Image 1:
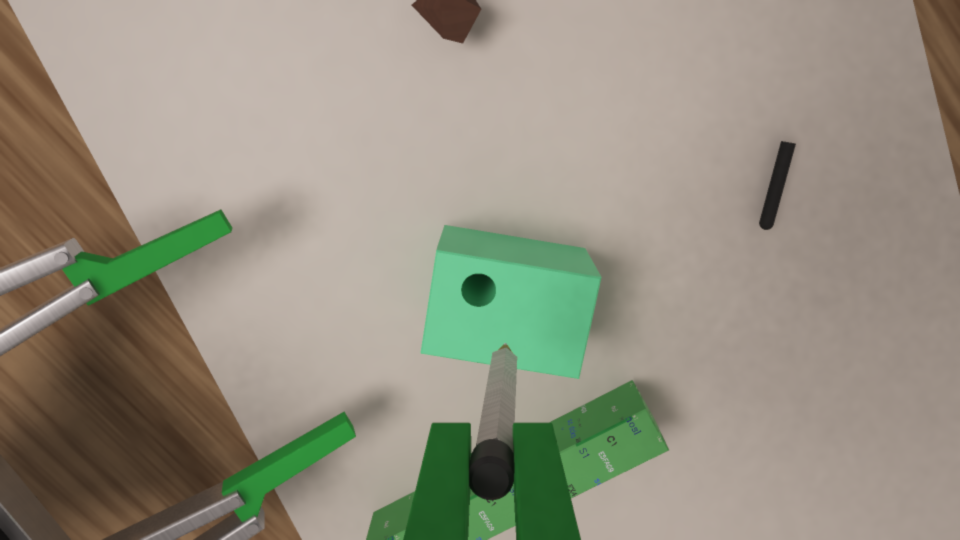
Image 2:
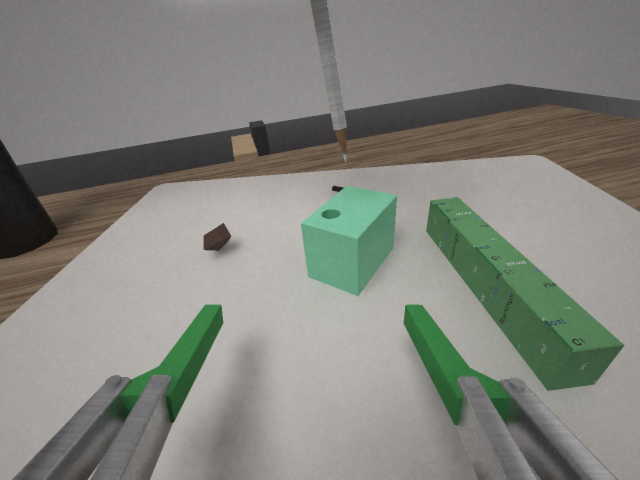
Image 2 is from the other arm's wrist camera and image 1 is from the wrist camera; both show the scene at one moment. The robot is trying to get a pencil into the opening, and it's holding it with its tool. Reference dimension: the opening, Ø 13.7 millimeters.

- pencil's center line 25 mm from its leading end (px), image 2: [339, 122]
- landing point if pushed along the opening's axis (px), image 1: [503, 311]
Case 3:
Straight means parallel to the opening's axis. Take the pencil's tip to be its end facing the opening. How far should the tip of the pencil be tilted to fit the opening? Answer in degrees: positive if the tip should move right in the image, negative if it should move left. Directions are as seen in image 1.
-3°
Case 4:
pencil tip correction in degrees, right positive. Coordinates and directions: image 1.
-3
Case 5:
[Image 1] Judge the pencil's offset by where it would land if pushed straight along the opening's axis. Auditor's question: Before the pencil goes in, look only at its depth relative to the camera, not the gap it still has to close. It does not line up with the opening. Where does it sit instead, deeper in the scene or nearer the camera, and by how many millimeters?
Deeper in the scene, 8.9 mm
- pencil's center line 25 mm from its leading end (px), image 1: [503, 364]
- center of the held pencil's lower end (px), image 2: [345, 161]
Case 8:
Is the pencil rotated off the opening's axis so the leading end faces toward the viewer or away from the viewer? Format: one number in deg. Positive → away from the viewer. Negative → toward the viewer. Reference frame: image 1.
+7
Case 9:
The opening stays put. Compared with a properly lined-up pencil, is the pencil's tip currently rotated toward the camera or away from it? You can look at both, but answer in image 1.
The tip is rotated 7° away from the camera.
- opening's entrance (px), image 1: [478, 290]
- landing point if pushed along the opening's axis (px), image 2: [347, 208]
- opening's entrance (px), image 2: [330, 213]
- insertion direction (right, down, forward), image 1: [0.02, -0.26, 0.97]
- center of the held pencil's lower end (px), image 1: [505, 344]
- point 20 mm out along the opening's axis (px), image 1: [477, 306]
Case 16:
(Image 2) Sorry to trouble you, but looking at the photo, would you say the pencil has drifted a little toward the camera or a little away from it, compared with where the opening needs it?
away
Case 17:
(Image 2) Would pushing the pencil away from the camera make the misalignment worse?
Yes
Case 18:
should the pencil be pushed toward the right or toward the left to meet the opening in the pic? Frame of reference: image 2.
toward the left
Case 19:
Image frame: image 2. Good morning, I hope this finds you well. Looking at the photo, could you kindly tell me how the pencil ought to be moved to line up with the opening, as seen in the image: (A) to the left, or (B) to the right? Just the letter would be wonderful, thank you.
A
